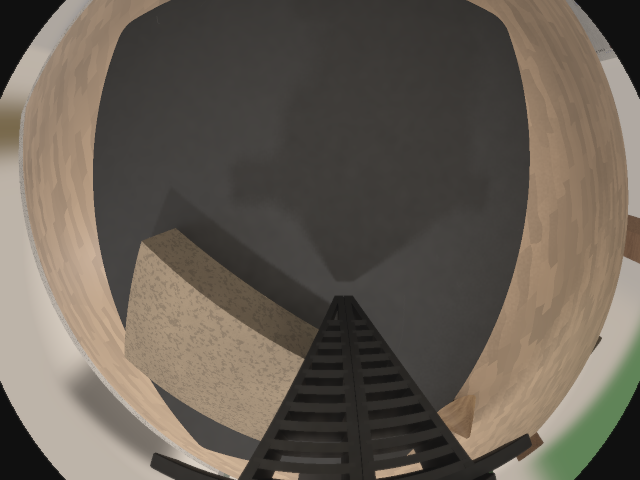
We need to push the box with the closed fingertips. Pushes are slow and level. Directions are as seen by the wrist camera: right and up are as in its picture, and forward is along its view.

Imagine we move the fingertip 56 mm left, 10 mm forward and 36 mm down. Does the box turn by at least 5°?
No.

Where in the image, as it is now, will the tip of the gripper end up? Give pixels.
(244, 348)

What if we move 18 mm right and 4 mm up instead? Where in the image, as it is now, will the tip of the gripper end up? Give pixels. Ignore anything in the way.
(379, 289)

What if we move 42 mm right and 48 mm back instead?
(482, 325)

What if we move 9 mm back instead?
(345, 304)
